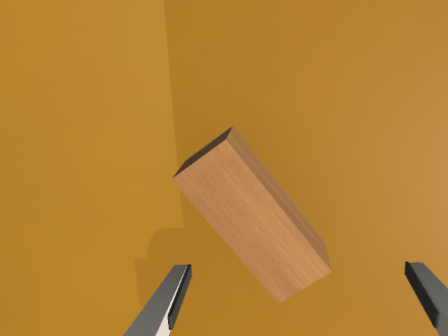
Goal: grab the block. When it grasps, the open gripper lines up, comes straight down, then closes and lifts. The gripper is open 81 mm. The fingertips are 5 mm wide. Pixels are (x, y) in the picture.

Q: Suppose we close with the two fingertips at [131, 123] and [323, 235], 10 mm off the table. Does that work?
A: No.
